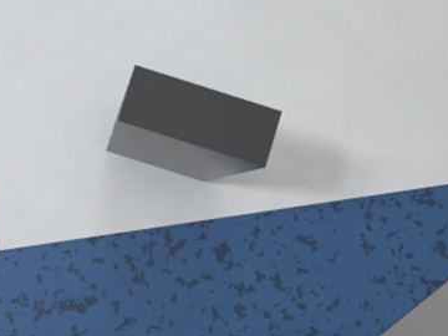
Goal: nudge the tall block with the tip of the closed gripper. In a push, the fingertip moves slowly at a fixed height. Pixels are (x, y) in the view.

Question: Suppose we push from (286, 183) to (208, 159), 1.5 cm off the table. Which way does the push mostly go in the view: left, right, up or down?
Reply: left

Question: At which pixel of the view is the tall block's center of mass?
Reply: (176, 135)

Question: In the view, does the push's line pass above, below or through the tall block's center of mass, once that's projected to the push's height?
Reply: Through it

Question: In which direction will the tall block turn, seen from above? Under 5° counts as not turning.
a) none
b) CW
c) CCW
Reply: a
